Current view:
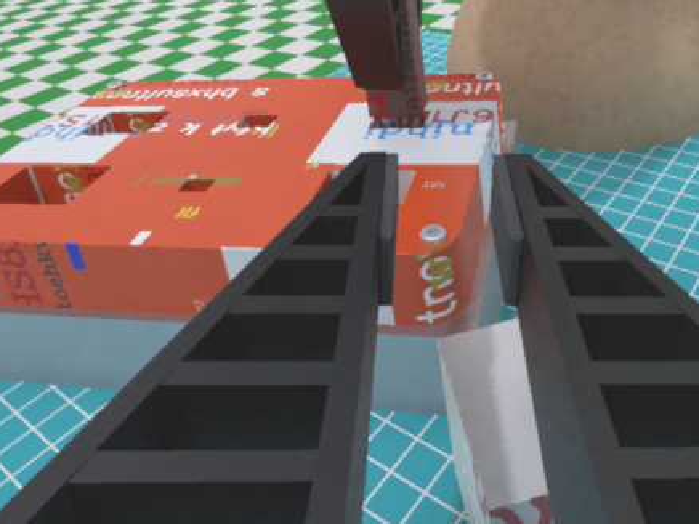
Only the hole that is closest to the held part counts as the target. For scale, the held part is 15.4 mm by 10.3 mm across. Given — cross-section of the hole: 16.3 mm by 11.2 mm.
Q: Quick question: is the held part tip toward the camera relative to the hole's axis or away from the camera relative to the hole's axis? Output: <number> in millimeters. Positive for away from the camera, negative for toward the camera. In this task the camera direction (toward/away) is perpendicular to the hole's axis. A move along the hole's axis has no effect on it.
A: -0.1
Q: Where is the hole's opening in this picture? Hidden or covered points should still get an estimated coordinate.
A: [399, 119]
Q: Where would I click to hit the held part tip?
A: [399, 110]
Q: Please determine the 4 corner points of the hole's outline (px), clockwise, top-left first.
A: [378, 111], [431, 110], [423, 128], [367, 128]
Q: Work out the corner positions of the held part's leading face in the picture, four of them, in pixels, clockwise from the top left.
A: [380, 104], [426, 103], [420, 117], [371, 118]
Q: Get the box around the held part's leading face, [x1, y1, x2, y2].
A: [371, 103, 426, 118]
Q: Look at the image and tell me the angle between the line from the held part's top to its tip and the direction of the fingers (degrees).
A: 2 degrees
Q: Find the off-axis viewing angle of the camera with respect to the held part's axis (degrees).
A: 65 degrees
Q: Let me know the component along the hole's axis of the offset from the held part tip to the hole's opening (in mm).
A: 2.9 mm
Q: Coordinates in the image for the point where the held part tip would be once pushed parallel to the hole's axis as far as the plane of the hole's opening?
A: [400, 119]
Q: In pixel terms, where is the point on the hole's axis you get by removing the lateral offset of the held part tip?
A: [398, 110]
